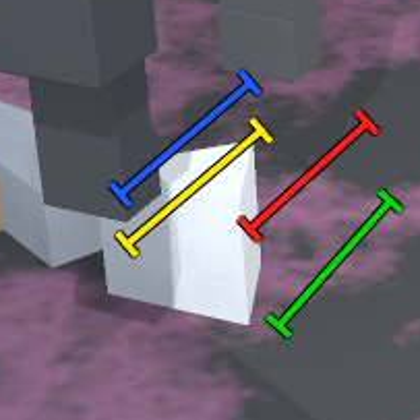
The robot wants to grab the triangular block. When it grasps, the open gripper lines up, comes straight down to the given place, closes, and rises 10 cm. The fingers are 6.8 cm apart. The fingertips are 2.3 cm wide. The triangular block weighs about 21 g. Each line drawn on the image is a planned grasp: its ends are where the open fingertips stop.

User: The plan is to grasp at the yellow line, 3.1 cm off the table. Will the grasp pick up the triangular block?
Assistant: Yes.
